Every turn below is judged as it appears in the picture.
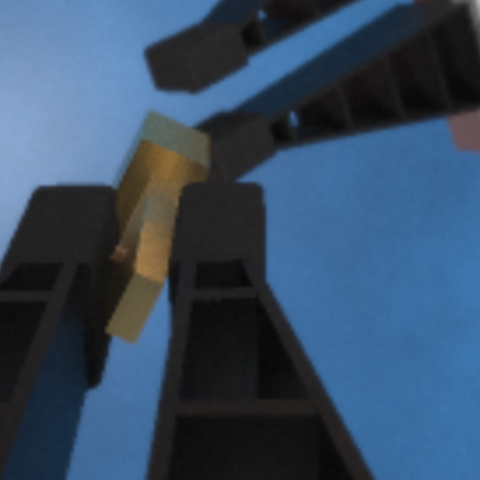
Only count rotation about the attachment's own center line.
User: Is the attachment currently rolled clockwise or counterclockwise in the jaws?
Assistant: clockwise
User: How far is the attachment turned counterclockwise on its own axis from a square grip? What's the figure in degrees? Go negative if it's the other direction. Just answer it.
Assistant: -27
